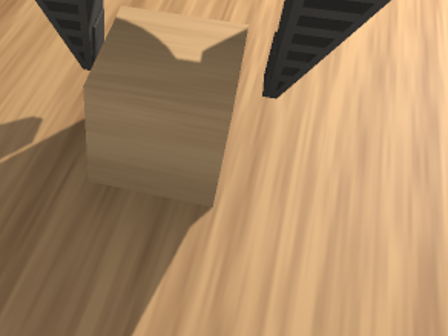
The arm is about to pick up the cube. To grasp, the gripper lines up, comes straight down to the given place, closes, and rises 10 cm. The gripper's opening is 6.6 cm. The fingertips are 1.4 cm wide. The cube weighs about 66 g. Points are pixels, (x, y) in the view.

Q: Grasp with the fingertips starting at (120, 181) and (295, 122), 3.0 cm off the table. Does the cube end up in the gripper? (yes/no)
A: no
